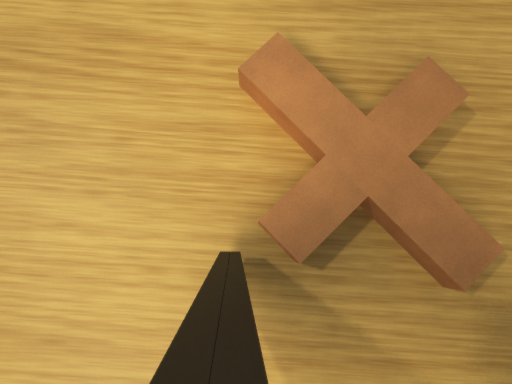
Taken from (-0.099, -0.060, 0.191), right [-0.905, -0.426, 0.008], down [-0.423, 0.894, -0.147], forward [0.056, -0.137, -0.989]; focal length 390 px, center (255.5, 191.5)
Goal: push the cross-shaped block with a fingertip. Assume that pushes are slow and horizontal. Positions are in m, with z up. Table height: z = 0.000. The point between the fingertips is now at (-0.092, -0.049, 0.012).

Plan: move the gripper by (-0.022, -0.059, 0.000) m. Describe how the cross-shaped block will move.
It slides, and turns clockwise by about 10° (seen from above).
